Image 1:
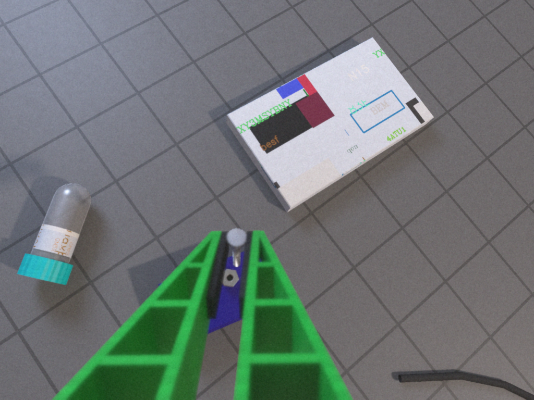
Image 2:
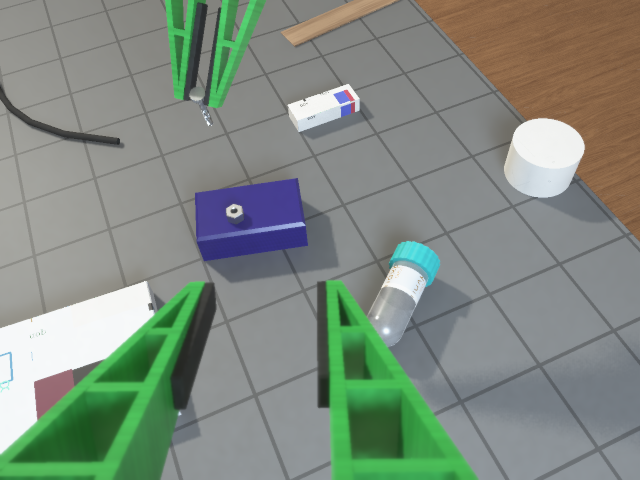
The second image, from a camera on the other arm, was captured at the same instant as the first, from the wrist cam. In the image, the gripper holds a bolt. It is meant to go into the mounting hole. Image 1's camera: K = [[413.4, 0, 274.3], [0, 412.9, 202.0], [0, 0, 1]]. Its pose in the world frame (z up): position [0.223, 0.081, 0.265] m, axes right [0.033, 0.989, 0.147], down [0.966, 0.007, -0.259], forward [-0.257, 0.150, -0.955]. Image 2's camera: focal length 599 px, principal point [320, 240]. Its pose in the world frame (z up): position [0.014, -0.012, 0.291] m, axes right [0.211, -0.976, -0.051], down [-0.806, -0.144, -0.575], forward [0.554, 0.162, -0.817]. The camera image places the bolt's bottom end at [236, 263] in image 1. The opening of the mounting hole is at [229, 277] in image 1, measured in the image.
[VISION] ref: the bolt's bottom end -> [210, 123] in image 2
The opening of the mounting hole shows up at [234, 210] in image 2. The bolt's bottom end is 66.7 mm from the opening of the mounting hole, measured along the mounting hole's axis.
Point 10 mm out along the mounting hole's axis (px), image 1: [230, 276]
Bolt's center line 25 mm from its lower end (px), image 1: [236, 237]
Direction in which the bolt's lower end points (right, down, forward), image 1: [-0.08, 0.51, 0.86]
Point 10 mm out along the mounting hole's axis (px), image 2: [231, 199]
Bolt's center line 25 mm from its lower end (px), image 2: [197, 93]
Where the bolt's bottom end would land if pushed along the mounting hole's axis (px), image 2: [234, 210]
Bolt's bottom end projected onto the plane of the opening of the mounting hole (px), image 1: [229, 277]
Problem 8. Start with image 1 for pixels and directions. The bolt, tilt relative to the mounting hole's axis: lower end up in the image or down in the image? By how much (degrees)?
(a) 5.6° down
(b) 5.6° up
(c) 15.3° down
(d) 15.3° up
c
